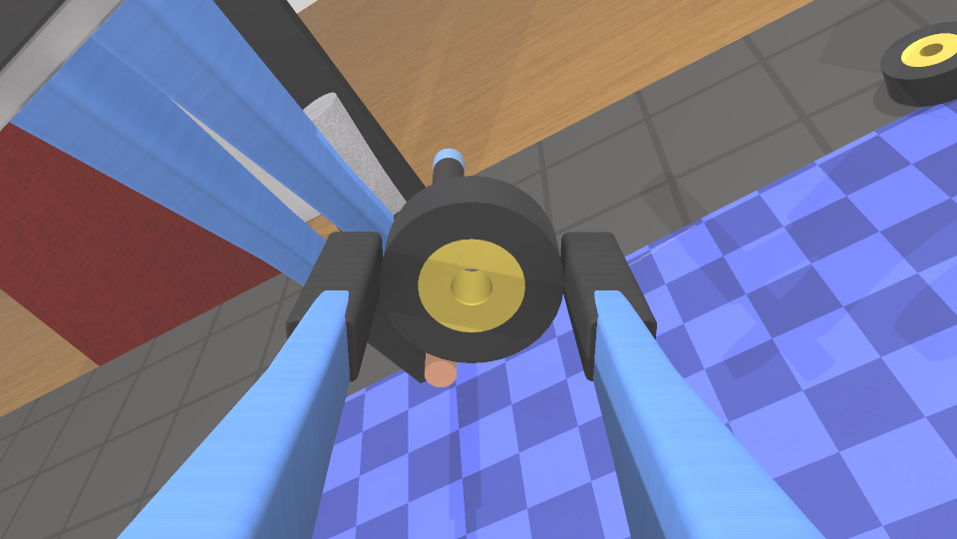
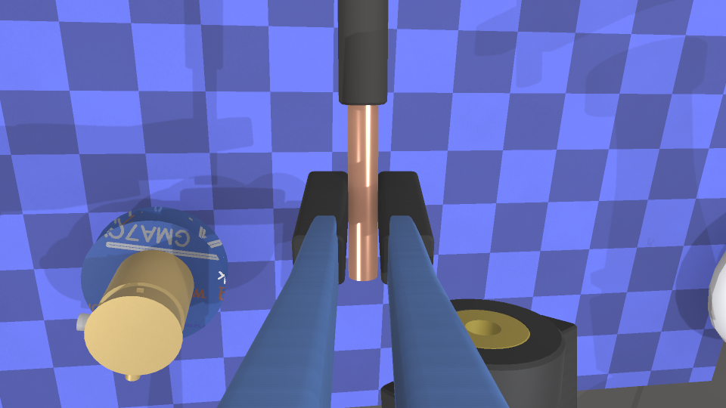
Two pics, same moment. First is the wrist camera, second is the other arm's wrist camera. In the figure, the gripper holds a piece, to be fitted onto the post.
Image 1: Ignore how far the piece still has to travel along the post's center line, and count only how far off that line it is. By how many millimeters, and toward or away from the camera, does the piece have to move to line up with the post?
32.0 mm away from the camera.
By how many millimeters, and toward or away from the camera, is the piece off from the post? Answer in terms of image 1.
32.0 mm toward the camera.
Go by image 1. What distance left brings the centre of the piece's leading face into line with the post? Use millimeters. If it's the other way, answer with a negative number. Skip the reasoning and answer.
+6.2
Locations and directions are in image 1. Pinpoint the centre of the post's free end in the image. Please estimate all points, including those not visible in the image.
(440, 374)
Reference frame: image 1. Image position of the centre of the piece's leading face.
(472, 254)
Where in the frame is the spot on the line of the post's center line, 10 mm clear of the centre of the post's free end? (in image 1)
(439, 403)
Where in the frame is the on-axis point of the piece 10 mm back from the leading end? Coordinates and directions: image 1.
(471, 279)
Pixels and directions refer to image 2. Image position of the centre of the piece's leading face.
(483, 327)
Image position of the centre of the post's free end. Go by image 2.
(362, 275)
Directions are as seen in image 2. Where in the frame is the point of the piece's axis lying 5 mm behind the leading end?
(481, 349)
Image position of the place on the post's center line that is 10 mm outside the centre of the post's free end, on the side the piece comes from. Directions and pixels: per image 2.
(362, 313)
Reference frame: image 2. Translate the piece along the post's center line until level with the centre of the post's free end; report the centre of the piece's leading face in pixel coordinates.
(484, 310)
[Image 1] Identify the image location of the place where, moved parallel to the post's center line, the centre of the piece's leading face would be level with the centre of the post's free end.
(471, 245)
